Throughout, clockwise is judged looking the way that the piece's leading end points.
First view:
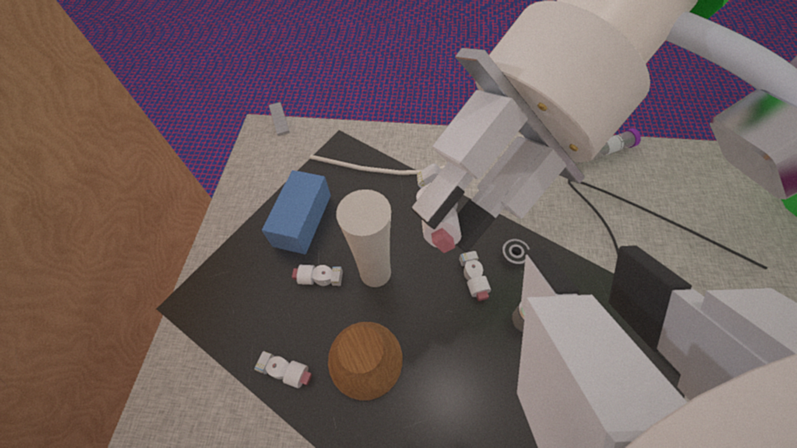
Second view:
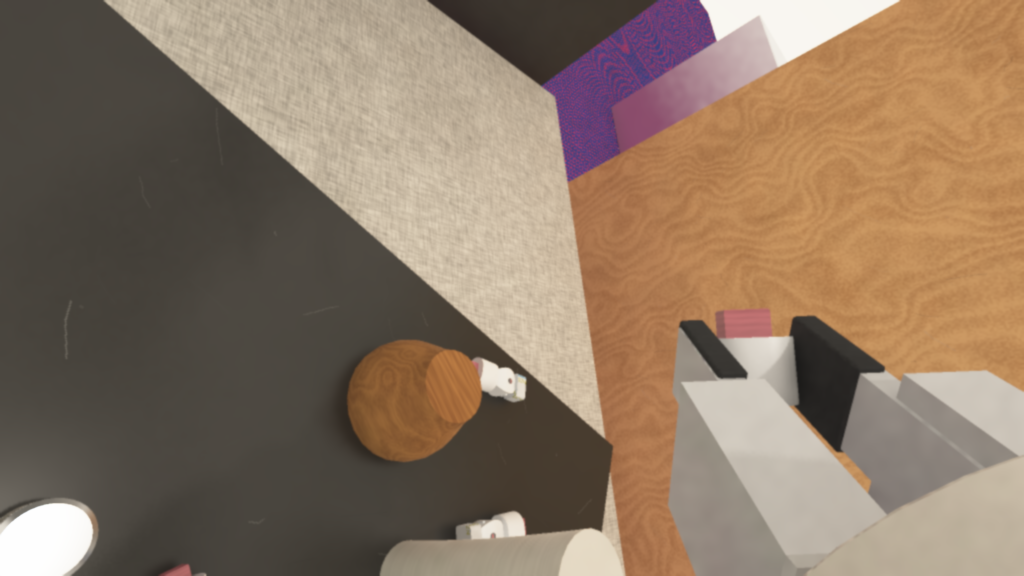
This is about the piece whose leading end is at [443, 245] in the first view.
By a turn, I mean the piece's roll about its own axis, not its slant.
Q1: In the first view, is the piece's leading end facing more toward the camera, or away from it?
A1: Toward
